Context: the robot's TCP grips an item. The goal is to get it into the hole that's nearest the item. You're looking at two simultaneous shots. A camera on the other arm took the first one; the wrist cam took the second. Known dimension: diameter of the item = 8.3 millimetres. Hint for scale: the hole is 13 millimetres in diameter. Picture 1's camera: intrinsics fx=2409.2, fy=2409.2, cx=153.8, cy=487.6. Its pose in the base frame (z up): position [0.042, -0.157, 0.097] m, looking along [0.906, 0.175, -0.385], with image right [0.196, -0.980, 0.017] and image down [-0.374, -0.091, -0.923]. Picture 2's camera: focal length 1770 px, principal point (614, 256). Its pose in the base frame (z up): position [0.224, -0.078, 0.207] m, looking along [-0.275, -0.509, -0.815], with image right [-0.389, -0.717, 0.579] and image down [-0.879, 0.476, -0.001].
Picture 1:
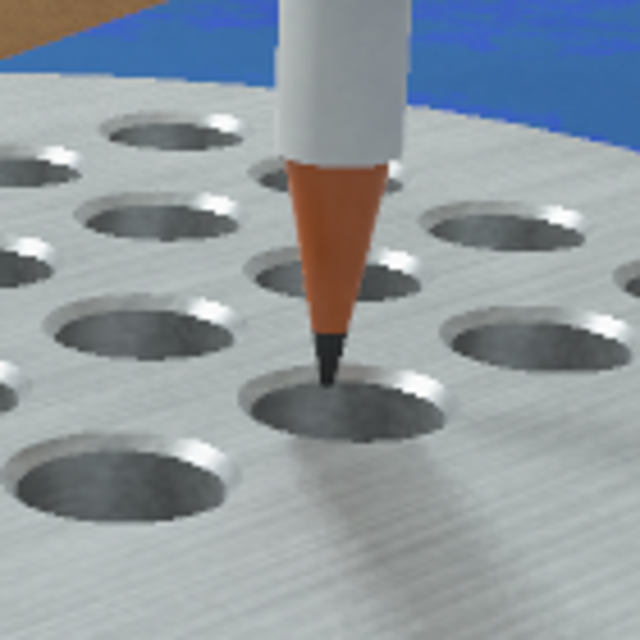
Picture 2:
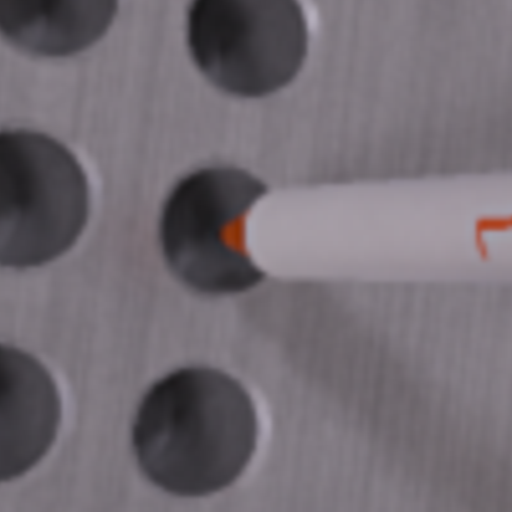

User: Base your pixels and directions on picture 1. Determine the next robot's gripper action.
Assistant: It's lined up and straight, so guide it straight in.
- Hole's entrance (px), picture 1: (348, 401)
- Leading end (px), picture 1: (327, 385)
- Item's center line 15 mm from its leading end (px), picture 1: (337, 166)
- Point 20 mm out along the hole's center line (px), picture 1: (363, 106)
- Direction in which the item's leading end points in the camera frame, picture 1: [-0.02, 0.92, 0.38]
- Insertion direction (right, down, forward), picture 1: [-0.02, 0.92, 0.38]
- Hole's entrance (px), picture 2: (227, 230)
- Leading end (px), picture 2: (217, 235)
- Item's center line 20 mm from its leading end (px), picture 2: (305, 232)
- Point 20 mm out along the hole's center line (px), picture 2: (315, 227)
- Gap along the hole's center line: 1 mm
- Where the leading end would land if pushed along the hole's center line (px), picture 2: (214, 235)
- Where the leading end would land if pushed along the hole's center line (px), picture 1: (326, 398)
